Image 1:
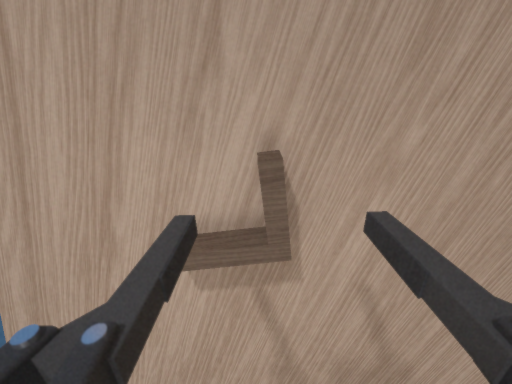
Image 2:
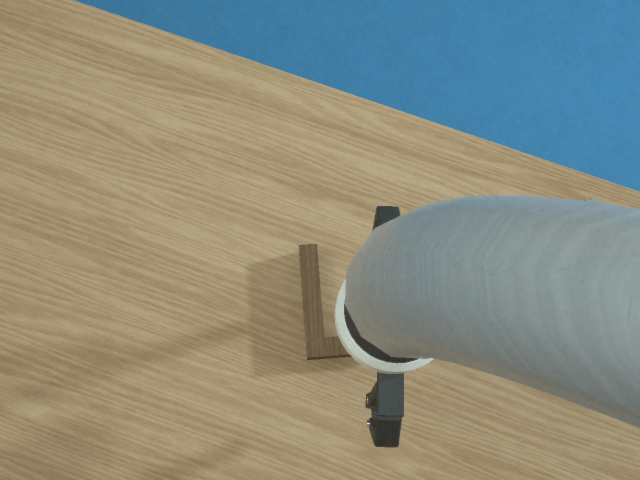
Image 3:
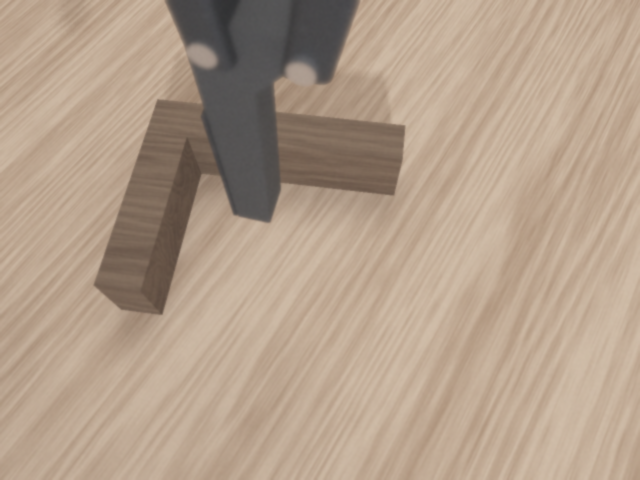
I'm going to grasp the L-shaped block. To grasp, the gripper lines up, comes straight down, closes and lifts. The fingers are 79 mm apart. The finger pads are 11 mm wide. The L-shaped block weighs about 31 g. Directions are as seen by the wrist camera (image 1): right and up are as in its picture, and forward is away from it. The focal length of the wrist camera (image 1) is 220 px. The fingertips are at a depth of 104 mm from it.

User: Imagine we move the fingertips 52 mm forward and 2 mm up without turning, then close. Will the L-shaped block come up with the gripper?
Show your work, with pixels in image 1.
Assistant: Open fingertips: [216, 210] and [328, 208]
Their height above the table: 7 mm
Way in: clear.
The fingers overlap it by 17 mm from their tips.
Width at the pads: 15 mm
Once gripped, the pads press on it head-on.
Weight: about 31 g
Center of mass: [244, 229], 25 mm horizontally from the middle of where it's gripped
The pads can hold that.
Answer: Yes.

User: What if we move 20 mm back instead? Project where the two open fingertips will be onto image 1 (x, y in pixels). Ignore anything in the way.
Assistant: [182, 232] and [390, 228]

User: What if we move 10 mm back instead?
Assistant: [190, 228] and [375, 224]
